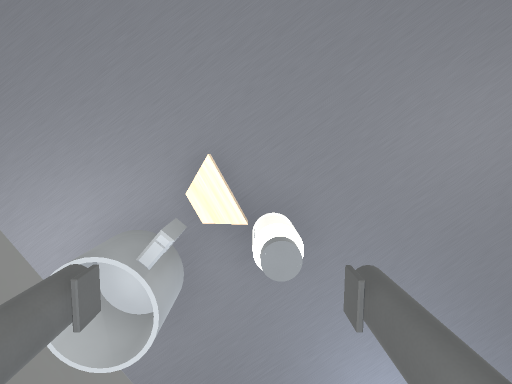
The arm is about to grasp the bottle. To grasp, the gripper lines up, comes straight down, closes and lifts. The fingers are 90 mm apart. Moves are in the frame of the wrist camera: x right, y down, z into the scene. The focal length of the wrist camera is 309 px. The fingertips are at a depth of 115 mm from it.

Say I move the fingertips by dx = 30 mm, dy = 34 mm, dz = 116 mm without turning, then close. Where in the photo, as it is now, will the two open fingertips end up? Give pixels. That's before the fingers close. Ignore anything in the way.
[219, 284] and [340, 284]

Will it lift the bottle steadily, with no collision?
No.
